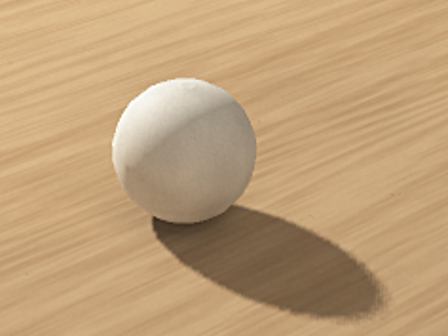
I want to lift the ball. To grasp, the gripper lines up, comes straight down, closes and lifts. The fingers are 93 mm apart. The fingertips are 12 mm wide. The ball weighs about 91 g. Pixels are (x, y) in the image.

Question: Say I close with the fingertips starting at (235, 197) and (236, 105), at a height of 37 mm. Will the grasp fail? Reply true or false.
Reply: true
